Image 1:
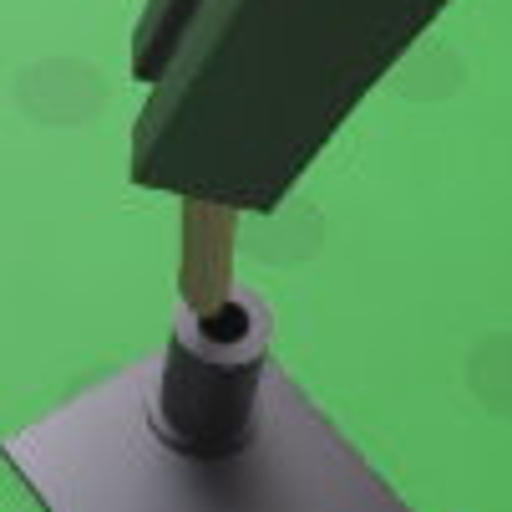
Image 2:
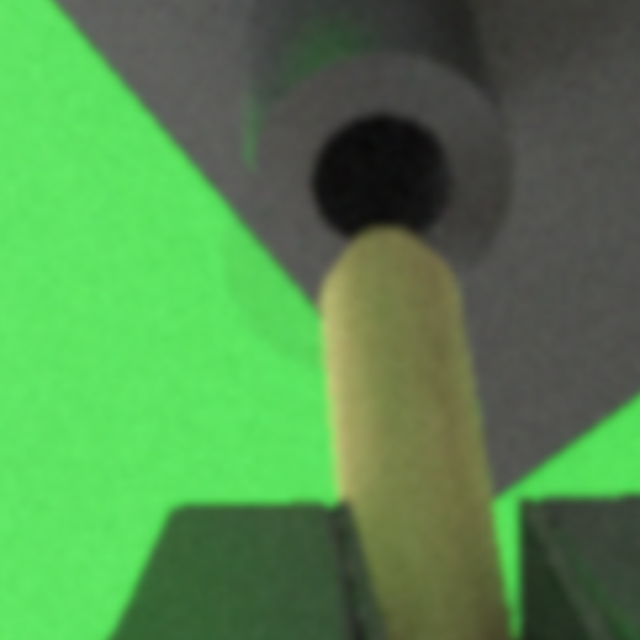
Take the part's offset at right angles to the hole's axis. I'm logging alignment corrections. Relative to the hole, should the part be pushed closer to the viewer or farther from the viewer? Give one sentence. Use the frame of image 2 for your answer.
It should be pushed closer to the viewer.
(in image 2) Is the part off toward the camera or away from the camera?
away from the camera
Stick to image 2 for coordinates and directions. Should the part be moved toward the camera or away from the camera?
toward the camera
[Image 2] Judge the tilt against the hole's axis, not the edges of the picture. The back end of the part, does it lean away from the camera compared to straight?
Yes
